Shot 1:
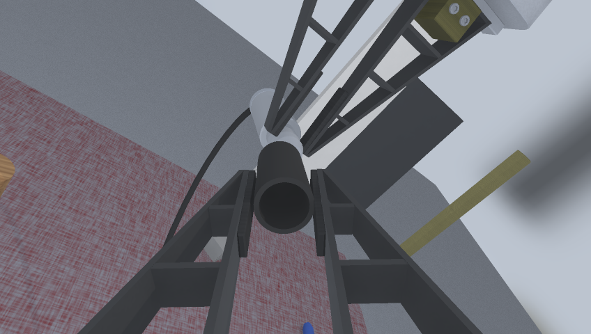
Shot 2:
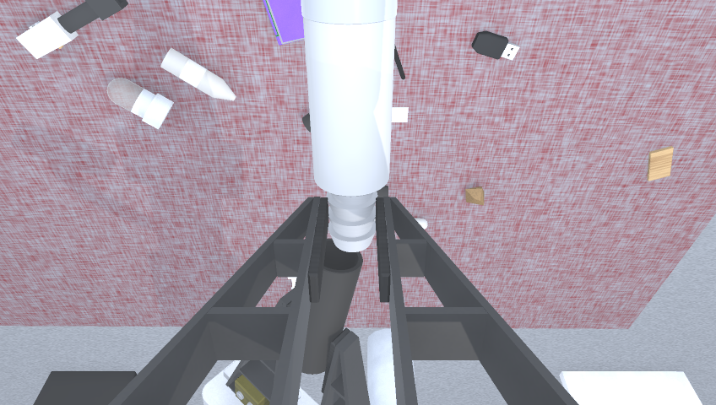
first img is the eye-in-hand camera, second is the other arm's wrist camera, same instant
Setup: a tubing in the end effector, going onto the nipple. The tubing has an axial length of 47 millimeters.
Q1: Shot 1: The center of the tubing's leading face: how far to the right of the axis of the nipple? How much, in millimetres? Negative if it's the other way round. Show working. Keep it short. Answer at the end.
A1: Leading end at [279, 162], nipple at [289, 156]
Gap along the axis ≈ 7.8 mm
Pushed straight on, it lands at [276, 154]
Its miss has a component of 11.2 px to the left
Scale that way ≈ 2.27 px/mm
Offset = 11.2 / 2.27 = 4.9 mm
Answer: -4.9
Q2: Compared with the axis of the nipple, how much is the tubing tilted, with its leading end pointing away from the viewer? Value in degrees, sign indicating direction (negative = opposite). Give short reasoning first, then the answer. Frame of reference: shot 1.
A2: Leading end at [279, 162]
30 mm back along its center line: [282, 186]
If it were straight, that would be at [294, 201]
The difference has a component of 16.5 px toward the viewer
At about 2.4 px/mm, that's 16.5 / 2.4 = 6.9 mm
Its back end leans asin(6.9 / 30) = 13° that way, so its leading end points away from the viewer
Answer: 13
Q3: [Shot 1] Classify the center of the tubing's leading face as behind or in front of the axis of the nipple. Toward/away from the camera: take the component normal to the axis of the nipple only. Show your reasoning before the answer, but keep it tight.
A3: Shot 1: leading end at [279, 162], nipple at [289, 156]
Shot 2: leading end at [335, 254], nipple at [352, 240]
Let g be the gap along the axis, d the offset away from shot 1's camera, and s the offset to the right in shot 1
s ≈ -4.9 mm
In shot 1 it looks 0.5 mm out along the axis: 0.48 g + 0.88 d + 0.03 s = 0.5
In shot 2 it looks 4.6 mm out along the axis: 0.78 g - 0.32 d + 0.54 s = 4.6
Solving: g = 7.8 mm, d = -3.5 mm
Answer: In front
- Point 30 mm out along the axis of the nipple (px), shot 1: [305, 191]
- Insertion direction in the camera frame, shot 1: [-0.21, -0.47, 0.86]
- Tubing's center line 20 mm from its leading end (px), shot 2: [323, 300]
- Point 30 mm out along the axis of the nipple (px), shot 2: [353, 308]
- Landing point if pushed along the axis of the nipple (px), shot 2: [334, 235]
